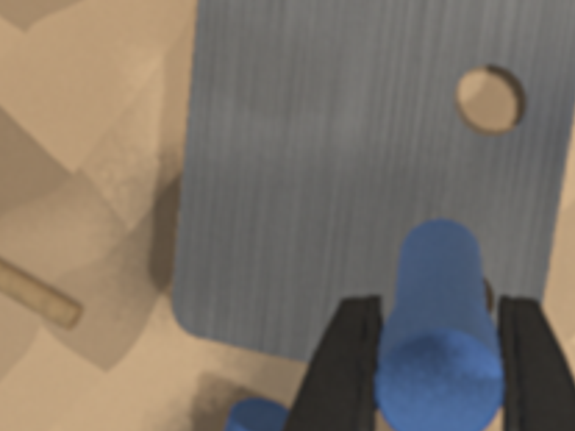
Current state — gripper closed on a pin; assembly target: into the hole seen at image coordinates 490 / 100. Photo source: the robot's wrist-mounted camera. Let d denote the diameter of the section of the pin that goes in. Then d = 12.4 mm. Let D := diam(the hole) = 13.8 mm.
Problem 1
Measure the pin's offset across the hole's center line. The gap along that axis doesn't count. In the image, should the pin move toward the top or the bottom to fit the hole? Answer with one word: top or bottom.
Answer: top
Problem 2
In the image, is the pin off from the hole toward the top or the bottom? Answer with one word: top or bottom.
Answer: bottom
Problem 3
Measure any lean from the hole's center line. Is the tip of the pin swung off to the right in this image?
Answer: No.
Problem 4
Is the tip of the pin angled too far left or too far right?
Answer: Too far left
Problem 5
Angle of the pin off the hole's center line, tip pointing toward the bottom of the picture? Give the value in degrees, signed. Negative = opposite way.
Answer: -0.3
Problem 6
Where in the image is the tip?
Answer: (440, 257)
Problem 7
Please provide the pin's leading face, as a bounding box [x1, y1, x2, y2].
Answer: [399, 218, 481, 296]
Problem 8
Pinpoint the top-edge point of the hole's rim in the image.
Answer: (490, 64)
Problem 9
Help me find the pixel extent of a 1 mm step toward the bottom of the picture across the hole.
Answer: 5.2
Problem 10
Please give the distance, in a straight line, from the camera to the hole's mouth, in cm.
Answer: 19.3 cm
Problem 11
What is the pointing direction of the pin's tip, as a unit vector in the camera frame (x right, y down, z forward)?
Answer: [-0.01, -0.19, 0.98]
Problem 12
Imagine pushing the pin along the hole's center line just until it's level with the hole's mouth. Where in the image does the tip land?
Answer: (485, 181)
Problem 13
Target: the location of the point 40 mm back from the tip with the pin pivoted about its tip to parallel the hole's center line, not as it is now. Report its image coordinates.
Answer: (368, 379)
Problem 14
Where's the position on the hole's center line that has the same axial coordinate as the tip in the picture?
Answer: (445, 156)
